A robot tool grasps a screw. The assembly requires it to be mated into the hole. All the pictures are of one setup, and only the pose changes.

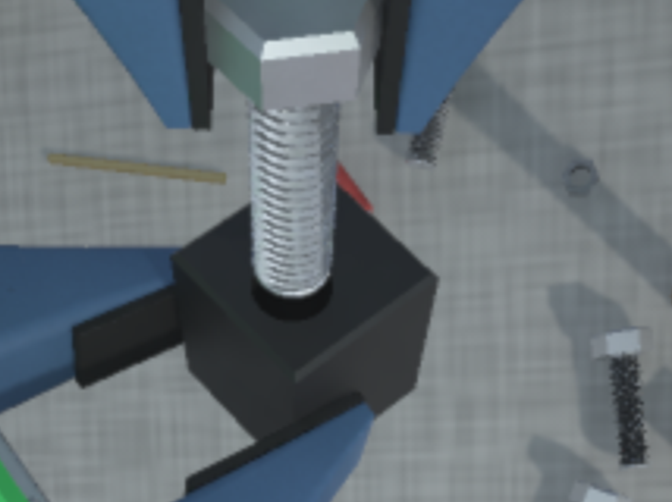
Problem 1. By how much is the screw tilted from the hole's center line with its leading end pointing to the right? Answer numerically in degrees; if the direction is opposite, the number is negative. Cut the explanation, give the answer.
0
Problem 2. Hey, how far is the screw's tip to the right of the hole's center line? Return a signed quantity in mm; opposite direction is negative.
0.0
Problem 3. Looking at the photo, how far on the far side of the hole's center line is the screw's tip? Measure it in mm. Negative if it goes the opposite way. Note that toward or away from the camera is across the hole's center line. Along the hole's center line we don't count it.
0.0
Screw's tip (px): [292, 266]
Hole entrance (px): [292, 287]

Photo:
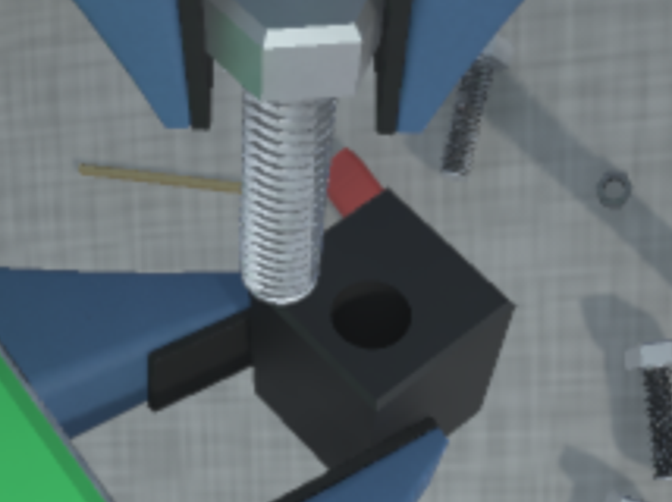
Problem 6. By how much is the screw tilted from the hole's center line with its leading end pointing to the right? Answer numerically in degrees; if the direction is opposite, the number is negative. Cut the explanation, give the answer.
-2
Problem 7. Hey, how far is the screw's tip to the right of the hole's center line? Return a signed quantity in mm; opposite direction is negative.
-12.1
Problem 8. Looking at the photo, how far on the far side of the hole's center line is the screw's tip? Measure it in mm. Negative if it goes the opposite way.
+0.9
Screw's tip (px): [279, 274]
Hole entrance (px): [371, 314]

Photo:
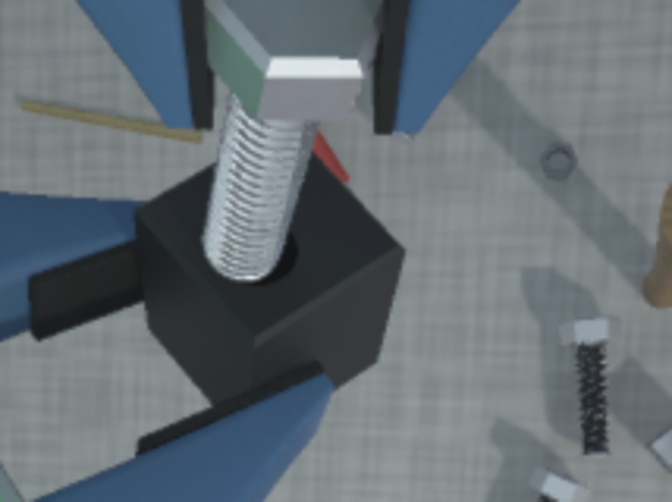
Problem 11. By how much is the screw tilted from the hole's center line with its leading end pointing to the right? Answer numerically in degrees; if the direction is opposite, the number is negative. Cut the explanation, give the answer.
-7
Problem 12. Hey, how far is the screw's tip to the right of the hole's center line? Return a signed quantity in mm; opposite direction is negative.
-2.0
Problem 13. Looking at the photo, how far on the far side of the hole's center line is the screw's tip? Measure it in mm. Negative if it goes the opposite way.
-0.5
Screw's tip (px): [240, 248]
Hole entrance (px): [256, 249]

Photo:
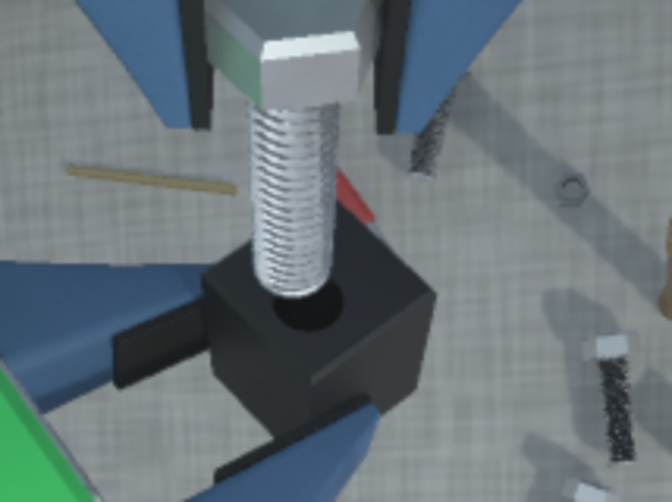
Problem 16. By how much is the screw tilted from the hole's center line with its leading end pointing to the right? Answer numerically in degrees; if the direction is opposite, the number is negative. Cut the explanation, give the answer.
0
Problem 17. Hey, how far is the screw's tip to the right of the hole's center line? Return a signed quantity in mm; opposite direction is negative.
-2.3
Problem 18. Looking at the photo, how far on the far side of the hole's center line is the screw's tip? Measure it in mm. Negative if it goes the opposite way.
-9.6
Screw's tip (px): [292, 266]
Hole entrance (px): [308, 301]

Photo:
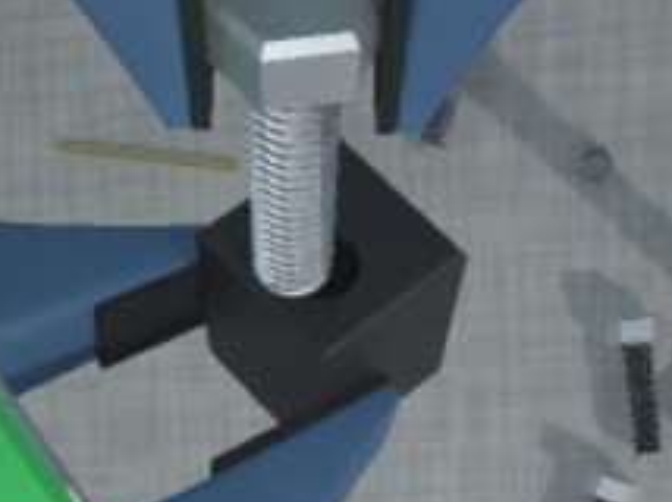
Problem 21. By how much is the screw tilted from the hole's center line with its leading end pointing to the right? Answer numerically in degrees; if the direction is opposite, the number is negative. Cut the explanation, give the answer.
0
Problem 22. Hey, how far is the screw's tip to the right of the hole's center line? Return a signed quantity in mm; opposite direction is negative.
-3.5
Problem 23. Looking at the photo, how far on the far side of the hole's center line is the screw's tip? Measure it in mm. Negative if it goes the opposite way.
-1.4
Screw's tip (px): [292, 265]
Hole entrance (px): [319, 264]

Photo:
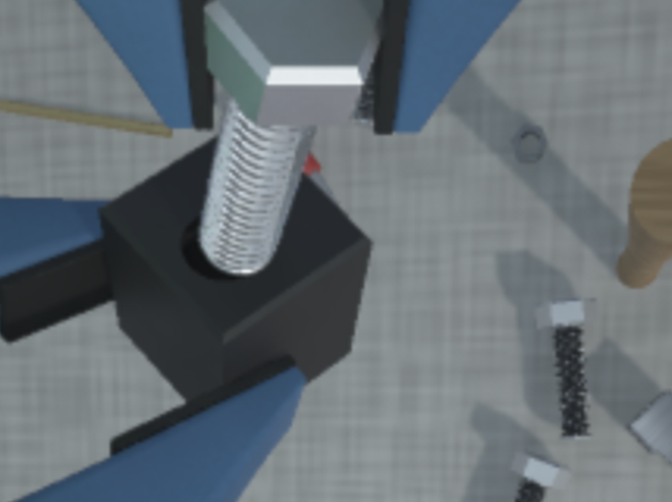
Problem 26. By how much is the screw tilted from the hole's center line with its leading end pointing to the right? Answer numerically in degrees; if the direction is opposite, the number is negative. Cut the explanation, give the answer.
-8
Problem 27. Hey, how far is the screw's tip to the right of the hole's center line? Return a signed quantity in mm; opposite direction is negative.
+1.8
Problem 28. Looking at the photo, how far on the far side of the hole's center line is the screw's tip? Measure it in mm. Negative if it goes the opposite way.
+0.1
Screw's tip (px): [237, 240]
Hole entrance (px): [222, 245]

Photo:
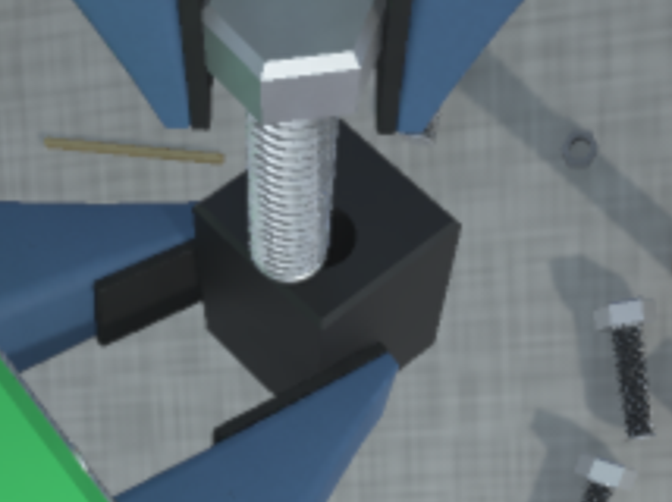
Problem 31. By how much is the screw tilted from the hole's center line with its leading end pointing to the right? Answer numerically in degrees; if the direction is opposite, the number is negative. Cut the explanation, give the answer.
-1
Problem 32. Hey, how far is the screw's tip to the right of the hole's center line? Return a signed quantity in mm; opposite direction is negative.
-3.5
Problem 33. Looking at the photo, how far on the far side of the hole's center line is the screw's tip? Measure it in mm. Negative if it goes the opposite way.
-3.5
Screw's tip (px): [288, 249]
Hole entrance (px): [315, 235]

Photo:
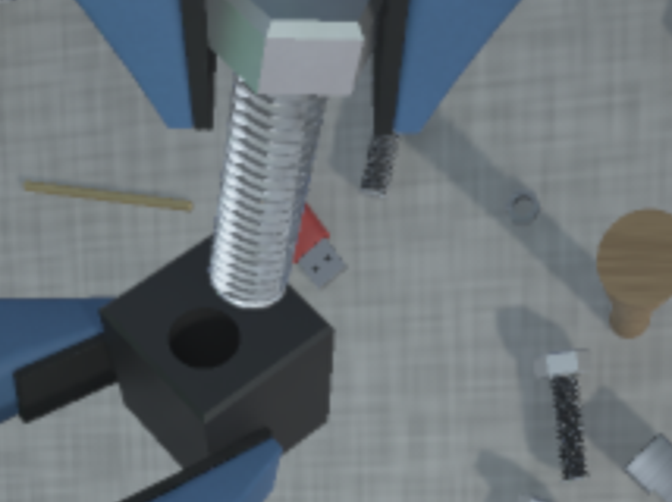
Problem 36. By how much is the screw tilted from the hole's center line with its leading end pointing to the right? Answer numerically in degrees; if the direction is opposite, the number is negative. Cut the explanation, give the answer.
-9
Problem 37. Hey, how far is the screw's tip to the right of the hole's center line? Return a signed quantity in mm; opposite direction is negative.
+6.6
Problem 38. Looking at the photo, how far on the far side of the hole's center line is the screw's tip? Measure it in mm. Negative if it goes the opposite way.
-7.9
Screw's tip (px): [248, 279]
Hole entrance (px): [204, 338]
